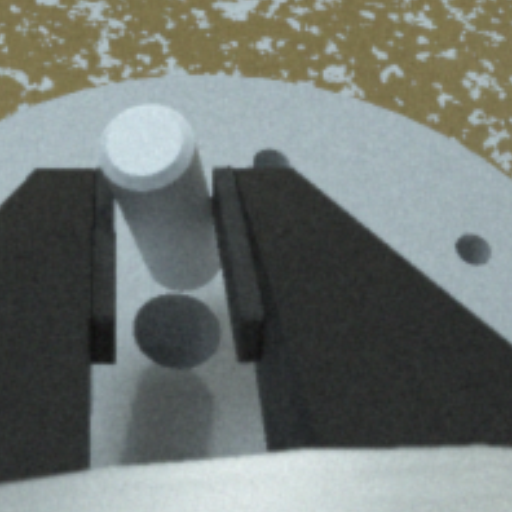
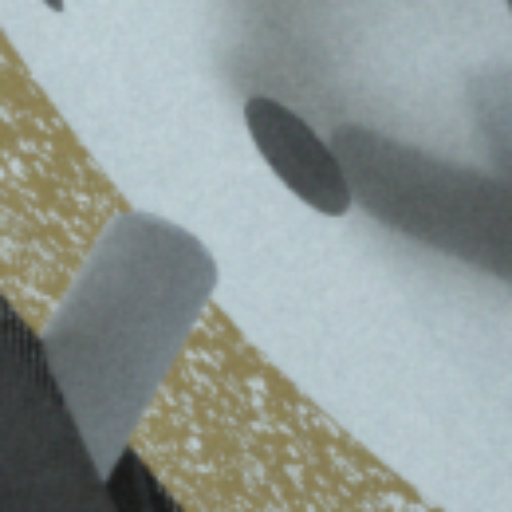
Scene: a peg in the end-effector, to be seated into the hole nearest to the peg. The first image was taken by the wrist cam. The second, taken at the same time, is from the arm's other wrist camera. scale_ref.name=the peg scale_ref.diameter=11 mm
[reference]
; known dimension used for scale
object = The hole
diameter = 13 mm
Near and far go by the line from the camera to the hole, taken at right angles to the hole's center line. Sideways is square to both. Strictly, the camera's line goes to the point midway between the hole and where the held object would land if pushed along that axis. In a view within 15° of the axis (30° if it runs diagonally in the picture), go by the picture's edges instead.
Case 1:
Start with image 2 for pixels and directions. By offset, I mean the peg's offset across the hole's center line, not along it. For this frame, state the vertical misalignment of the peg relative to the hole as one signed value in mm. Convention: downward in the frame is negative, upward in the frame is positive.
+1.7 mm
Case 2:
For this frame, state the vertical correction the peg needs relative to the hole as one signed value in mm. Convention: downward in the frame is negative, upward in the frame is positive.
-1.7 mm
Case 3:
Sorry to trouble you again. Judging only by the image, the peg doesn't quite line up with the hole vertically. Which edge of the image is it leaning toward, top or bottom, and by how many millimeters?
Top, 1.7 mm
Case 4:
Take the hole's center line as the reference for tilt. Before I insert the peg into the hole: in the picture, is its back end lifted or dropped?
Dropped
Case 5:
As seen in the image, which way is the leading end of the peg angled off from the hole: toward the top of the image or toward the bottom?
top
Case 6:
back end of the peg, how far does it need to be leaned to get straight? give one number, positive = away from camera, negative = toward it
+3°
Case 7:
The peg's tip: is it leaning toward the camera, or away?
away
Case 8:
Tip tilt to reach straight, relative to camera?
3° toward the camera.
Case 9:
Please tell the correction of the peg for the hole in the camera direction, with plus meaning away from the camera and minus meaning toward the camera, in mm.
-4.5 mm
